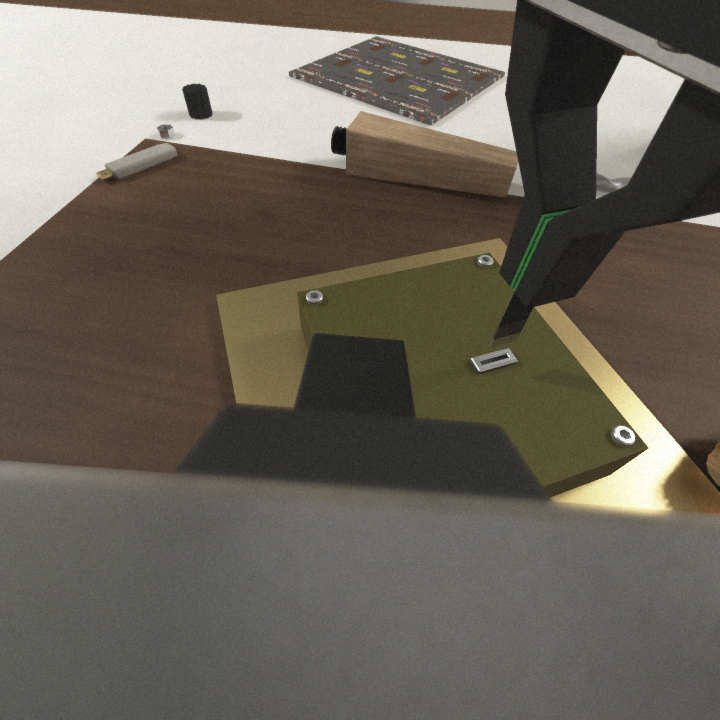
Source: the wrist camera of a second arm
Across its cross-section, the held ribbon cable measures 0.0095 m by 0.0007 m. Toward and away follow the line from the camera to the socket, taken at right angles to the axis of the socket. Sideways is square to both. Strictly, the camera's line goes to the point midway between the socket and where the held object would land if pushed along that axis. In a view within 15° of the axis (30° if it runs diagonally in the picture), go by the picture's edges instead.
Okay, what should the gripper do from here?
It's lined up and straight, so guide it straight in.
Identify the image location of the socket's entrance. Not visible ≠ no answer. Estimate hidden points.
(494, 358)
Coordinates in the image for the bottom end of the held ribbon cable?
(502, 343)
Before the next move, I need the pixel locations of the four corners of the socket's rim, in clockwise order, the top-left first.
(480, 360), (506, 353), (509, 356), (482, 364)
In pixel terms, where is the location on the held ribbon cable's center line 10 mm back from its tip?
(513, 322)
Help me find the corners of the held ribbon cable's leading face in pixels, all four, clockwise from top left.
(488, 345), (514, 339), (516, 340), (490, 347)
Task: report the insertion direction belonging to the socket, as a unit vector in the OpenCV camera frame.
[-0.04, 0.60, 0.80]
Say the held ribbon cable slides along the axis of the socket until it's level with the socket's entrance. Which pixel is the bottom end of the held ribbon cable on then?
(494, 358)
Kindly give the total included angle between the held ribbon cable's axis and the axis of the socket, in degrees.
0.0
